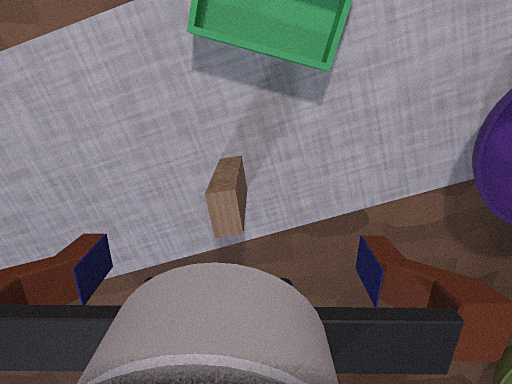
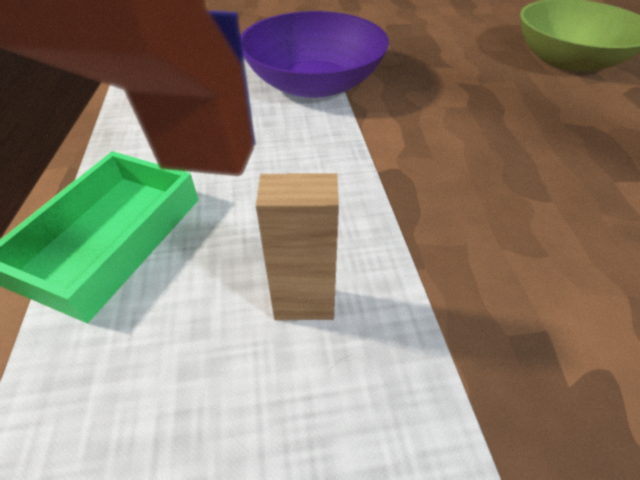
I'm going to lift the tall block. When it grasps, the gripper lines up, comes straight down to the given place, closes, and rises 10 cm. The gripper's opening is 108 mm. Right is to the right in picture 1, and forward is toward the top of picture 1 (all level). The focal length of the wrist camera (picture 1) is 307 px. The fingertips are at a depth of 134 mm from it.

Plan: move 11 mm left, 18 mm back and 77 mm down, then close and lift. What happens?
It's held firmly, and lifts cleanly.

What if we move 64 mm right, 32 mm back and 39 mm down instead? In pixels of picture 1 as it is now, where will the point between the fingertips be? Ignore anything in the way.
[348, 262]
